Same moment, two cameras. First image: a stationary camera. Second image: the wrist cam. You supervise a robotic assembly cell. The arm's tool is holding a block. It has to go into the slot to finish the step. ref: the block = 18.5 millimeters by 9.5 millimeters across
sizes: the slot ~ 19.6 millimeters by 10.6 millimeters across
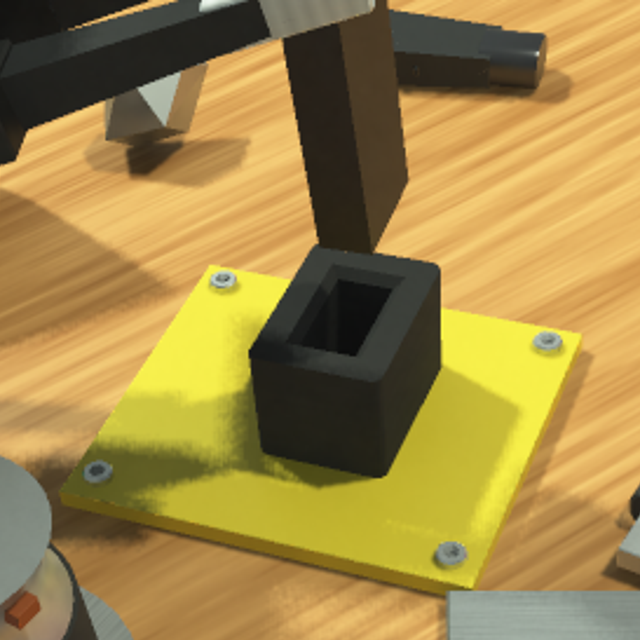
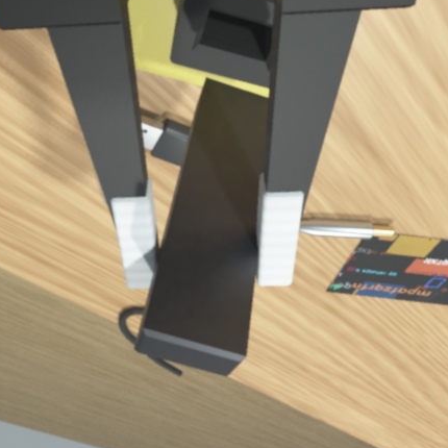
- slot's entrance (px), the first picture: [346, 309]
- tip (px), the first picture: [365, 217]
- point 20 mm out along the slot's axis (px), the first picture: [339, 213]
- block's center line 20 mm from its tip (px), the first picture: [350, 117]
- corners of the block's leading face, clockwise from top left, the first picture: [360, 182], [403, 187], [370, 254], [326, 248]
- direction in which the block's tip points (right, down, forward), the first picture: [0.14, 0.55, 0.83]
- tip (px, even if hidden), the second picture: [235, 101]
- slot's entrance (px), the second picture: [238, 40]
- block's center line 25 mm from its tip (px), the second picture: [222, 168]
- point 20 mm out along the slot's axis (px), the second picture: [236, 89]
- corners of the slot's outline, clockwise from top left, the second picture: [209, 13], [280, 33], [265, 65], [198, 47]
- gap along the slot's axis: 19 mm
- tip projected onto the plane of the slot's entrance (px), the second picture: [237, 54]
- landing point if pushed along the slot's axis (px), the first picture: [370, 309]

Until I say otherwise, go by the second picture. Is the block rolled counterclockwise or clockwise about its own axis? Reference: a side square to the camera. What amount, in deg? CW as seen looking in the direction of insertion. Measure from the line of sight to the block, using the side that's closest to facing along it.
clockwise, 10°

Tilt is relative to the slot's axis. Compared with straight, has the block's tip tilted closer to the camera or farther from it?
Farther from the camera.

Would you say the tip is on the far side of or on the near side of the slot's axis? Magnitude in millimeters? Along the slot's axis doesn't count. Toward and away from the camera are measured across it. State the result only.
far side, 4 mm

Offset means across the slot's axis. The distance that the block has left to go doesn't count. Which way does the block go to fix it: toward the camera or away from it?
Toward the camera, 4 mm.

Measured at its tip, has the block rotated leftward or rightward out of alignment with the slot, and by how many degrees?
Rightward, 5°

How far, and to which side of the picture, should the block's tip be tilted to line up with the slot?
5° to the left

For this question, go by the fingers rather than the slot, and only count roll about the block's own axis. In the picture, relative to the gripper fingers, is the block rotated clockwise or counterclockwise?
It's rotated clockwise.
